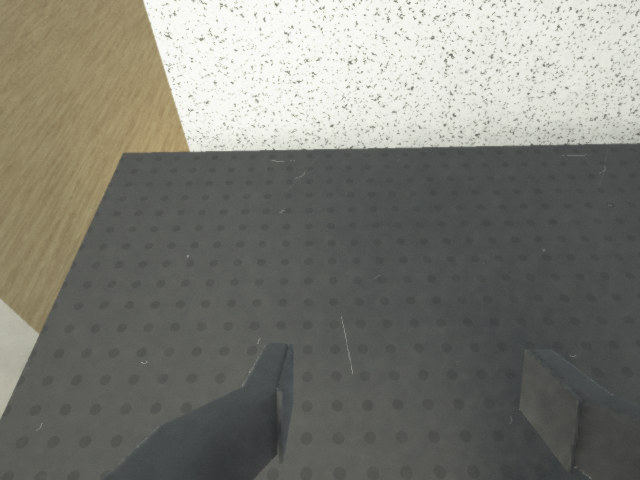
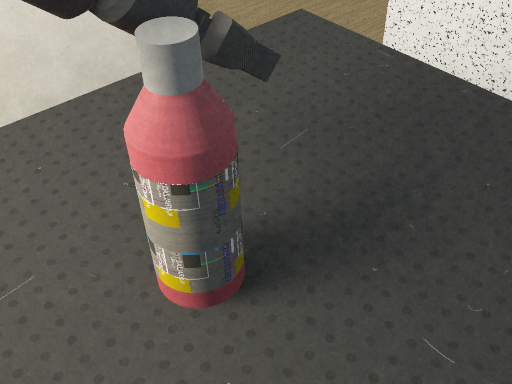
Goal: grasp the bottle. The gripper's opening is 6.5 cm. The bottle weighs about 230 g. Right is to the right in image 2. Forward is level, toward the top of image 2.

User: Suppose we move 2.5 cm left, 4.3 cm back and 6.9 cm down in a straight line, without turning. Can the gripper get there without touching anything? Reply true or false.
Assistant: false
